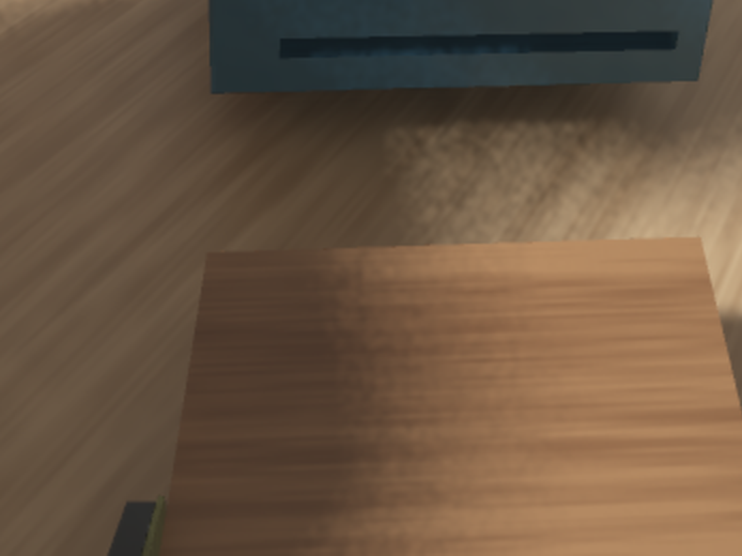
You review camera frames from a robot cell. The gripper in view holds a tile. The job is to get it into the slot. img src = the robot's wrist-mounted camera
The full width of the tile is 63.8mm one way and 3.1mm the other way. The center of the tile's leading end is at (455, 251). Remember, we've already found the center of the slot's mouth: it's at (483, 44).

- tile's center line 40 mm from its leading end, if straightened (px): (506, 520)
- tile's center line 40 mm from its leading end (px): (466, 546)
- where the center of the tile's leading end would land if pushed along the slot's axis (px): (417, 54)
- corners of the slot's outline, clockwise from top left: (279, 38), (679, 30), (675, 49), (279, 58)
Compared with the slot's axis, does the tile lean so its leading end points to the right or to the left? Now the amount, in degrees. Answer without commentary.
right, 7°
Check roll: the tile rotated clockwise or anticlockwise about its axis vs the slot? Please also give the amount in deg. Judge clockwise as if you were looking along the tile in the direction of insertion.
anticlockwise, 5°
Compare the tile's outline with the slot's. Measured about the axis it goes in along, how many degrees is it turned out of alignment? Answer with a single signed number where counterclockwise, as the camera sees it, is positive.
+5 degrees
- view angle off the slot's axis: 36°
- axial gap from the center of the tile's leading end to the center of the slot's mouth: 44.9 mm
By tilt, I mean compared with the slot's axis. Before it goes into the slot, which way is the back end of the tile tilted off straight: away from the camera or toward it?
The back end is tilted 5° away from the camera.
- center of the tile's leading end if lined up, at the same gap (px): (535, 238)
